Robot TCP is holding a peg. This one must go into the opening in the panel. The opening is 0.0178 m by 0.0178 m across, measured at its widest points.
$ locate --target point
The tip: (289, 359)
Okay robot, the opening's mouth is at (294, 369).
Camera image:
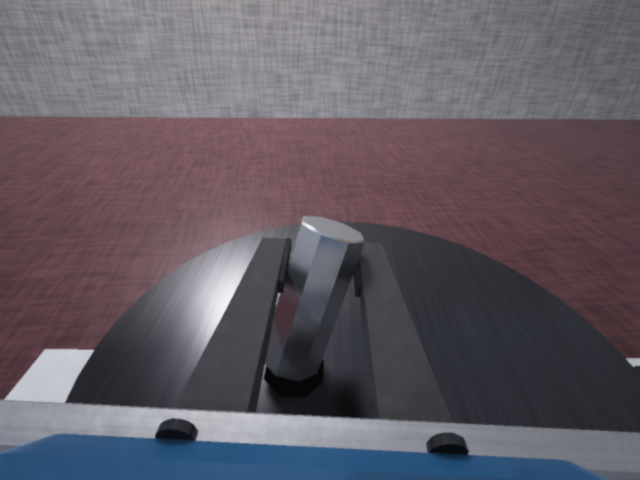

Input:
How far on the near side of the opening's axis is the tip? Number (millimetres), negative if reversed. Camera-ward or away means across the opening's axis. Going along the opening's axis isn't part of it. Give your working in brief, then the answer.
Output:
Tip at (289, 359), opening at (294, 369)
Gap along the axis ≈ 3.1 mm
Pushed straight in, it lands at (289, 366)
Its miss has a component of 3.5 px to the far side
Scale that way ≈ 2.84 px/mm
Offset = 3.5 / 2.84 = 1.2 mm
So: -1.2
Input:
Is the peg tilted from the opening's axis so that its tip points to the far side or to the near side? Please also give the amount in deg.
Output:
14° to the near side
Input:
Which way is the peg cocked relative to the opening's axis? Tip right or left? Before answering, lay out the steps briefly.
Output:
Tip at (289, 359)
30 mm back along its center line: (318, 271)
If it were straight, that would be at (288, 283)
The difference has a component of 31.7 px right
At about 3.79 px/mm, that's 31.7 / 3.79 = 8.4 mm
Its tail end leans asin(8.4 / 30) = 16° that way, so its tip points left
So: Left
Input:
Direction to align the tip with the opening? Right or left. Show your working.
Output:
Tip at (289, 359), opening at (294, 369)
Gap along the axis ≈ 3.1 mm
Pushed straight in, it lands at (289, 366)
Its miss has a component of 4.9 px left
Scale that way ≈ 3.3 px/mm
Offset = 4.9 / 3.3 = 1.5 mm
So: Right
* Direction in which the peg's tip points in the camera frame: [-0.30, 0.91, 0.29]
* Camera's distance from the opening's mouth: 11.1 cm
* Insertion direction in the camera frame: [-0.04, 0.83, 0.55]
